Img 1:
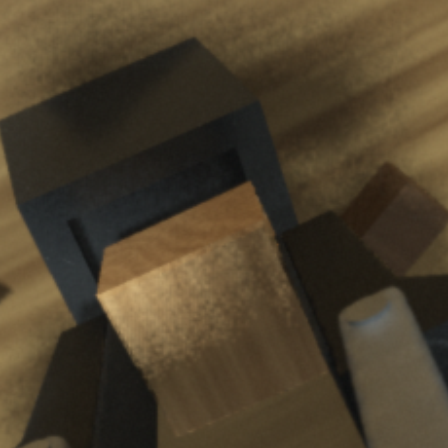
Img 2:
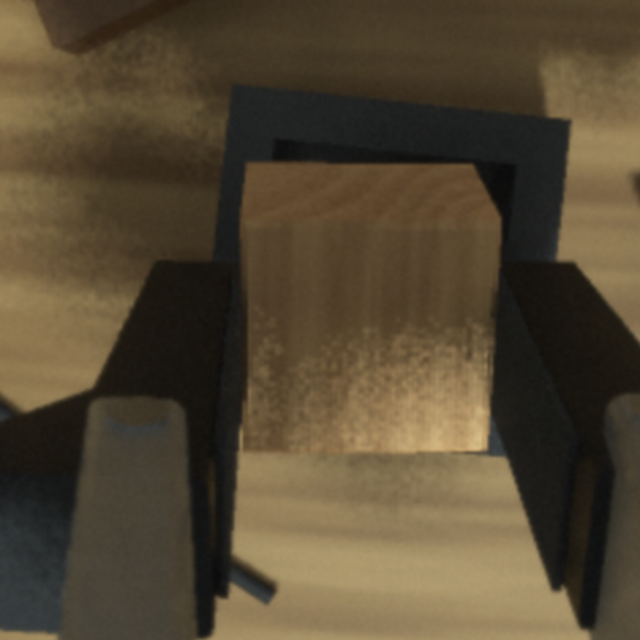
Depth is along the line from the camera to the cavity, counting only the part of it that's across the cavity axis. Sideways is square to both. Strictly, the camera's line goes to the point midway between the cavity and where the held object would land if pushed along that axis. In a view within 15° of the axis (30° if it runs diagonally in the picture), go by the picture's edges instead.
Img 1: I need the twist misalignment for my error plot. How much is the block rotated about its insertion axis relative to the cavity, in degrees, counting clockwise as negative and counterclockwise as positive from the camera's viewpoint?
5°
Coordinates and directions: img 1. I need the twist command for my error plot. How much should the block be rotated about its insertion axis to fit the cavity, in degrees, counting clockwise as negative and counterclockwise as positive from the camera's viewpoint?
-5°
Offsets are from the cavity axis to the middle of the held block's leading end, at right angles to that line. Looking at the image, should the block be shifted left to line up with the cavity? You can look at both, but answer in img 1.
Yes
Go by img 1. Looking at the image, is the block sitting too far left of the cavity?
No
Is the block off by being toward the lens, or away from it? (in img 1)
Away from the lens, 1.2 mm.
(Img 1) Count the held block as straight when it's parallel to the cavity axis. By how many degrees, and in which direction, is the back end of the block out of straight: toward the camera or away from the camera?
16°, toward the camera
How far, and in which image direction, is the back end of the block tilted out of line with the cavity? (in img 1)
8° to the left
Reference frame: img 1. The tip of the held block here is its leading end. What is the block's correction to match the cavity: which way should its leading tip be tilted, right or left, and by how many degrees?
Left, 8 degrees
